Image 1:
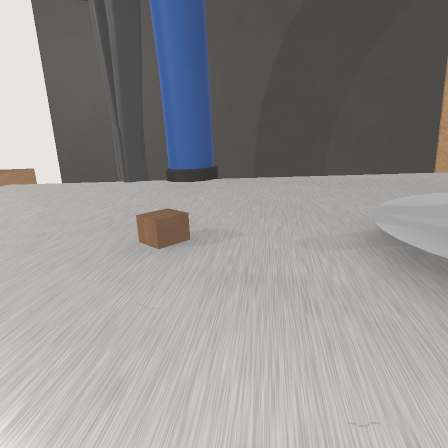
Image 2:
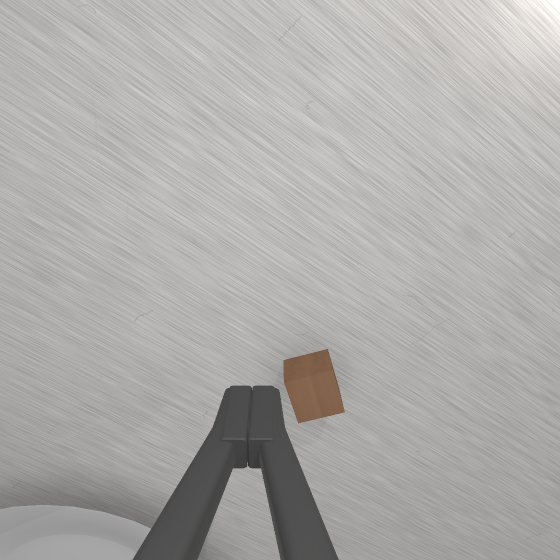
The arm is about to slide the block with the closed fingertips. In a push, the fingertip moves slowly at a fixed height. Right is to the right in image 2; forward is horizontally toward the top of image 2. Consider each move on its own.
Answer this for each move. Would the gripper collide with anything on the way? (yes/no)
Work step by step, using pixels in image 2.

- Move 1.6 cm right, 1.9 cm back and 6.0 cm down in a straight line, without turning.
Path of the gripper's tip: [252, 398] to [287, 358]
Height above the table: 5.1 cm to -0.9 cm
After 3.4 cm, a finger hits the block at [285, 385].
Answer: yes

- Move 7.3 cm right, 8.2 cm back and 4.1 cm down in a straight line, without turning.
Path of the gripper's tip: [252, 398] to [381, 463]
Height above the table: 5.1 cm to 1.0 cm
Nothing is in the way.
Answer: no

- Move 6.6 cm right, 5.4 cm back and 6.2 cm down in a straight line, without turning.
Path of the gripper's tip: [252, 398] to [366, 403]
Height above the table: 5.1 cm to -1.1 cm
After 5.2 cm, a finger hits the block at [321, 391].
Answer: yes
